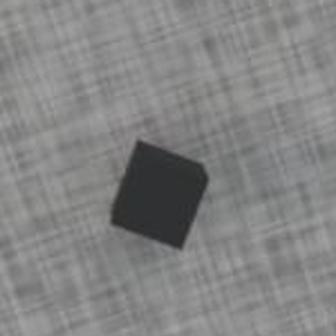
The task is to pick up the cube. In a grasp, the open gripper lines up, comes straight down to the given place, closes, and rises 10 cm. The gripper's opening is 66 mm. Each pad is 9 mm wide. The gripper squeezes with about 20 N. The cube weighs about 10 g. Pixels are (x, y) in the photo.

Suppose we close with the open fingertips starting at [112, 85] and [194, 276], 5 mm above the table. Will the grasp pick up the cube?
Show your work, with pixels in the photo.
Way in: clear.
The fingers overlap it by 17 mm from their tips.
Width at the pads: 31 mm
Once gripped, the pads press on it head-on.
Weight: about 10 g
Center of mass: [158, 192], 0 mm horizontally from the middle of where it's gripped
The pads can hold that.
Answer: Yes.
